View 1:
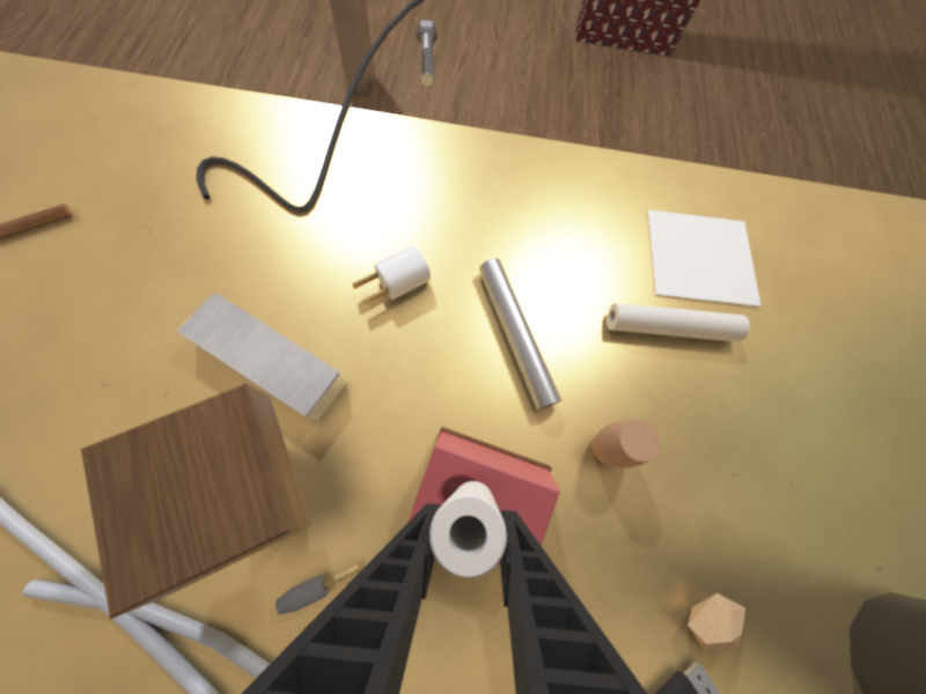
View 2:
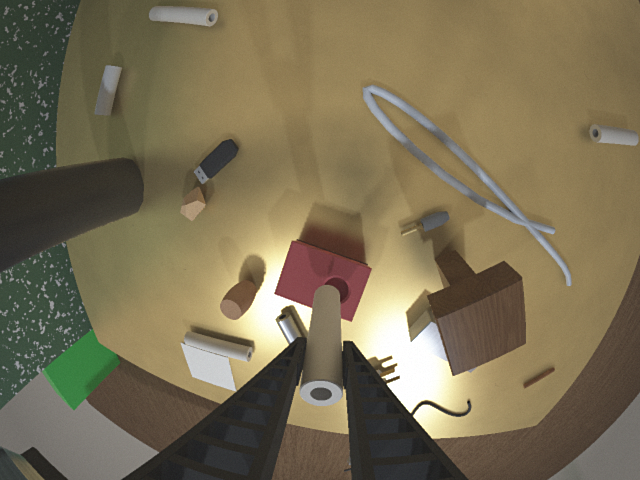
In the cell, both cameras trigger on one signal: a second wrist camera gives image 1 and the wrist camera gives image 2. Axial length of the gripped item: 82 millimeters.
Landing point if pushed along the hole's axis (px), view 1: (474, 493)
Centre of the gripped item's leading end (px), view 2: (327, 296)
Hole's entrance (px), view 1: (460, 498)
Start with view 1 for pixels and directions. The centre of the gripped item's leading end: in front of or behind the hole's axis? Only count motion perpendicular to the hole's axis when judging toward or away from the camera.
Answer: In front
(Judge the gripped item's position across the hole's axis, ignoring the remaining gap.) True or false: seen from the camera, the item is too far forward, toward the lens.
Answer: True
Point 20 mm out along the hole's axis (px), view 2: (336, 296)
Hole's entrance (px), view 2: (335, 290)
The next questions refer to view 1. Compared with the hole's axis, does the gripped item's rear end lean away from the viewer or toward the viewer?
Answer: Toward
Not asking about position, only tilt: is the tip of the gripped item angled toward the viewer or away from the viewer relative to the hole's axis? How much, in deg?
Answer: 16° away
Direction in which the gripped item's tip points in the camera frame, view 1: [0.04, 0.29, 0.96]
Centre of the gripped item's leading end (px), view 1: (473, 502)
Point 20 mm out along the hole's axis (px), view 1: (458, 516)
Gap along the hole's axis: 10.6 mm
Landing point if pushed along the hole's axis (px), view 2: (327, 293)
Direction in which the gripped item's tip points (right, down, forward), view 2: [0.05, -0.27, 0.96]
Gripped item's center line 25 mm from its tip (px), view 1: (472, 508)
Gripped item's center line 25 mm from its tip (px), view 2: (325, 317)
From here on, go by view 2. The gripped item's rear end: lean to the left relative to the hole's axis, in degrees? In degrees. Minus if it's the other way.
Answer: 0
